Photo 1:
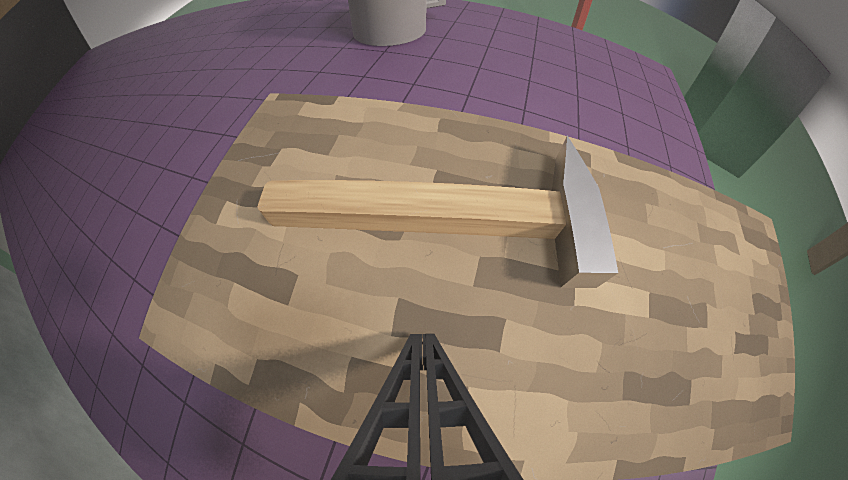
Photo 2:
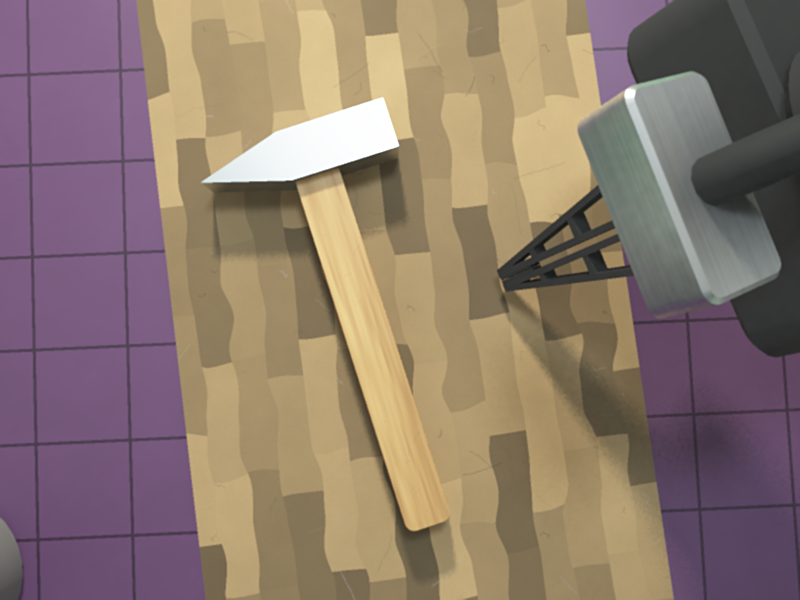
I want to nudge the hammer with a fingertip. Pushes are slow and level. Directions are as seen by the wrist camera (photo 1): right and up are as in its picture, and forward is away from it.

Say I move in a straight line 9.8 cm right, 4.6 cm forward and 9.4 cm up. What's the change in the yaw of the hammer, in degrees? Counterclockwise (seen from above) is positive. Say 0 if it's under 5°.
-63

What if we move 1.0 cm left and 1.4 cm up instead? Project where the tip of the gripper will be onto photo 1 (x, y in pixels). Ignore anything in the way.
(400, 311)

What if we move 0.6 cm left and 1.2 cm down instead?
(410, 364)
